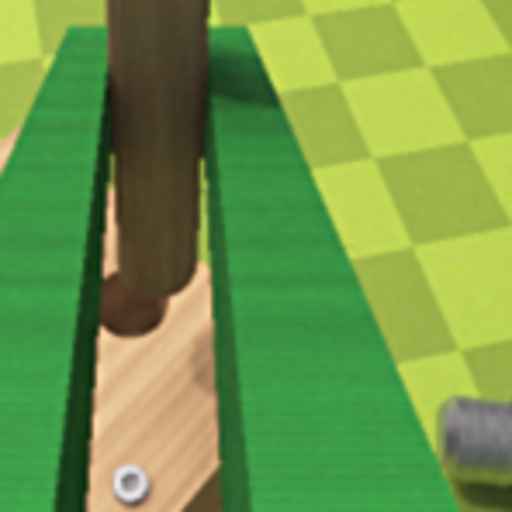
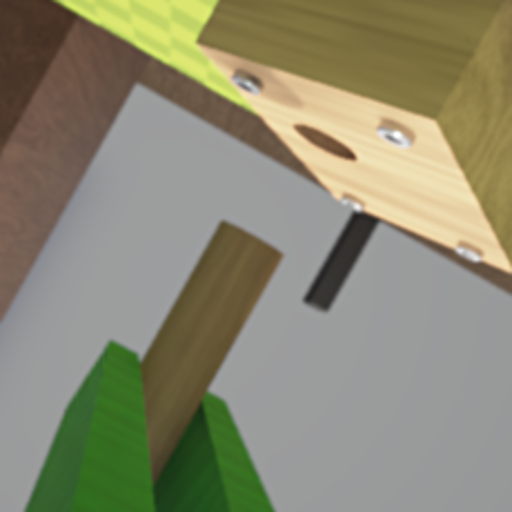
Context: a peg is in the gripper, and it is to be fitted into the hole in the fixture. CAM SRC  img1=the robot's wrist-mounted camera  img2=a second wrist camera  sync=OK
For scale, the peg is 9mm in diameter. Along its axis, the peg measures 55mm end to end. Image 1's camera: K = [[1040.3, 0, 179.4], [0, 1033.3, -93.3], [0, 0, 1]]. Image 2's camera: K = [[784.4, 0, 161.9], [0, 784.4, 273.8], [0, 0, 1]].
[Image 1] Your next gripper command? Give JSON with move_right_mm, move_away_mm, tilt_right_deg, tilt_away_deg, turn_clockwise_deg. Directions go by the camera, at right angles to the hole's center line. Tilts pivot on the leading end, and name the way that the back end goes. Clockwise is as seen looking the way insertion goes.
{"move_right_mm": -3.2, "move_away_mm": 4.1, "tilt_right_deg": 0, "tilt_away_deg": 0, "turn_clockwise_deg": 0}

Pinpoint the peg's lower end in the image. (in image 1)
(157, 261)

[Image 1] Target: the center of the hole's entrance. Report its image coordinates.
(130, 302)

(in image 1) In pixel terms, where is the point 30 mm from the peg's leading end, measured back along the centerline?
(157, 84)

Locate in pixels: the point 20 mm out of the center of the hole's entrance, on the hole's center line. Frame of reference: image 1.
(128, 208)

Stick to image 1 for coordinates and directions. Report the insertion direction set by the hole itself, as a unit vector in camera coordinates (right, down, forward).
[-0.02, 0.77, 0.64]

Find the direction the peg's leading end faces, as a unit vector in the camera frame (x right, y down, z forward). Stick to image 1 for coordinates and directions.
[-0.02, 0.77, 0.64]

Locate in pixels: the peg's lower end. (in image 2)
(252, 237)

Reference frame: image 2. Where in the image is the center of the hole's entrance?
(324, 142)

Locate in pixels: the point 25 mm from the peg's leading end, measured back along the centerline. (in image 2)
(153, 412)

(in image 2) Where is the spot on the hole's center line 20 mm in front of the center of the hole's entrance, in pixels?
(248, 276)

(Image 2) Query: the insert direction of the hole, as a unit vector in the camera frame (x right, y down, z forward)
[0.49, -0.87, -0.01]

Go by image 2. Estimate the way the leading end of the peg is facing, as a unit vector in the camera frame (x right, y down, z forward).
[0.49, -0.87, -0.01]

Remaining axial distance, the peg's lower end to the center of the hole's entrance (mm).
15.8 mm

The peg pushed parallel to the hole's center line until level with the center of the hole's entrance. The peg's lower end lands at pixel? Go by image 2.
(315, 127)

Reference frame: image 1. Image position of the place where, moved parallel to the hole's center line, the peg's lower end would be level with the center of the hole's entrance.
(157, 333)
